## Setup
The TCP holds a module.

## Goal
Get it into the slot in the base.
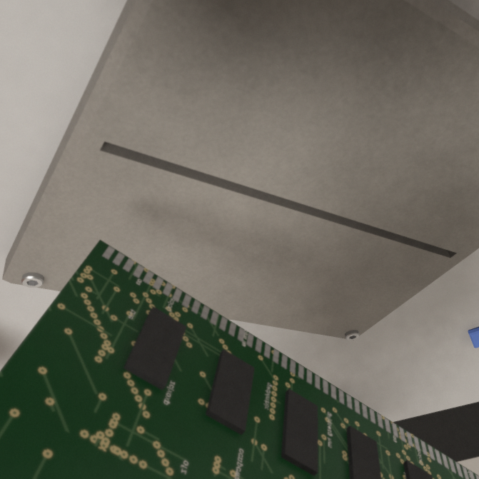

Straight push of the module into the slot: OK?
Not yet. Tilt the module's back end 6 degrees right and 28 degrees farther from the camera, pivoting on its leading end. Twist it 5 degrees counterclockwise, as seen from its back end. Shift the module 7.5 mm right and 5.8 mm closer to the camera. Then guide it straight in.
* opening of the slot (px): [313, 211]
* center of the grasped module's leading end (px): [309, 373]
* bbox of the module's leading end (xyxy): [108, 246, 475, 476]
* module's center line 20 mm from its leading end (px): [308, 454]
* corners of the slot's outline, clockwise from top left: [113, 144], [453, 251], [446, 256], [108, 153]
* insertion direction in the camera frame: [-0.17, -0.78, 0.60]
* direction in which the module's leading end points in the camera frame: [0.01, -0.43, 0.90]
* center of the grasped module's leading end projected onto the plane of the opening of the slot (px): [284, 233]
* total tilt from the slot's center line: 29 degrees
